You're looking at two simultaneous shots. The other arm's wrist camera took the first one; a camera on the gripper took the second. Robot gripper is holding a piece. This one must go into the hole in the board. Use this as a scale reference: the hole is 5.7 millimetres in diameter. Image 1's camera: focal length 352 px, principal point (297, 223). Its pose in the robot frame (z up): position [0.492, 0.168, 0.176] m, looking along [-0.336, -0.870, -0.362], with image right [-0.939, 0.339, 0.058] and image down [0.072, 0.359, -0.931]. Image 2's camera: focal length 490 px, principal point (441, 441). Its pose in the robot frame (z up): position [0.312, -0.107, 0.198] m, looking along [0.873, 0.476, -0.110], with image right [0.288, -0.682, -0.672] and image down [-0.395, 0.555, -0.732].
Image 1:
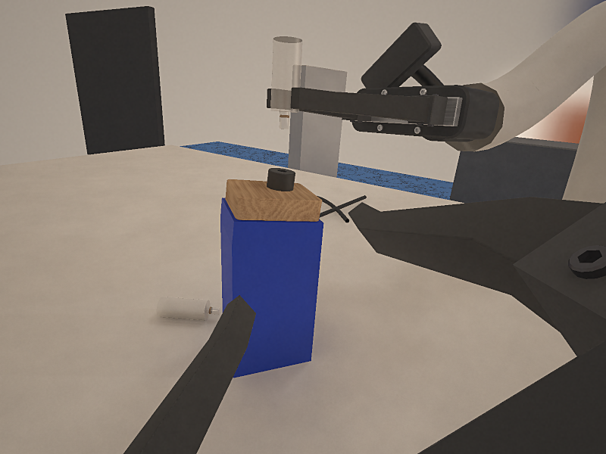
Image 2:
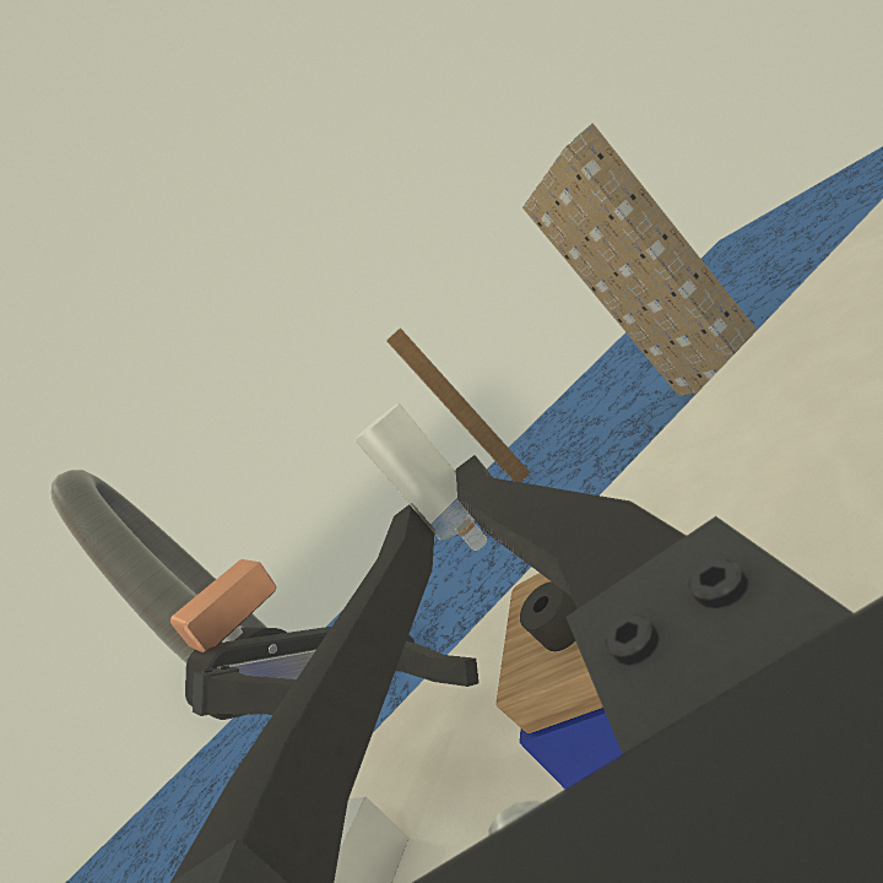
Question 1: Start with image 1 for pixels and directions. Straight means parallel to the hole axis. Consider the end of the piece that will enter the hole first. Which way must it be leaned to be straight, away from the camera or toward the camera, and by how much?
Away from the camera, 3°
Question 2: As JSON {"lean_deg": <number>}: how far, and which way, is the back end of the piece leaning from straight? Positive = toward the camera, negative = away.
{"lean_deg": -3}
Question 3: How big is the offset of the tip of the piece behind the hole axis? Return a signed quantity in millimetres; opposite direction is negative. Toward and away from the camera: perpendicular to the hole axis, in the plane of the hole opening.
-2
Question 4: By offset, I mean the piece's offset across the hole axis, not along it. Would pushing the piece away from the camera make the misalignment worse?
No
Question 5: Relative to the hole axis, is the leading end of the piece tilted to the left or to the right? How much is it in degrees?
right, 5 degrees
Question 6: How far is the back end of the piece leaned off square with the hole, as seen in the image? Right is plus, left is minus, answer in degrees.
-5°
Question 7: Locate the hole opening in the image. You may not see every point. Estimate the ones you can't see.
(282, 170)
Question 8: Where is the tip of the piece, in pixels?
(283, 128)
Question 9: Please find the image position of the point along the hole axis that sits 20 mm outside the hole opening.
(286, 137)
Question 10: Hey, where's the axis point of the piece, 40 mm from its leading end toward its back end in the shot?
(287, 53)
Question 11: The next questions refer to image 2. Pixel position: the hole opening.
(540, 603)
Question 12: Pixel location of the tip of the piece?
(480, 544)
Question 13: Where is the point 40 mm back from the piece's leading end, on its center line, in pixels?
(392, 439)
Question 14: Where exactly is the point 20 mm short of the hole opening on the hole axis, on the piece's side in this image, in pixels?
(494, 559)
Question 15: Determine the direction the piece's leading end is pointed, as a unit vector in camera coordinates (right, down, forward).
[0.62, 0.76, 0.17]
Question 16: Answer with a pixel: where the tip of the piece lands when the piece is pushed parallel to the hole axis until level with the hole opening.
(536, 599)
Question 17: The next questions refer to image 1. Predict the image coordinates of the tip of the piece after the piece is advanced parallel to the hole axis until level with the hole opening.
(278, 171)
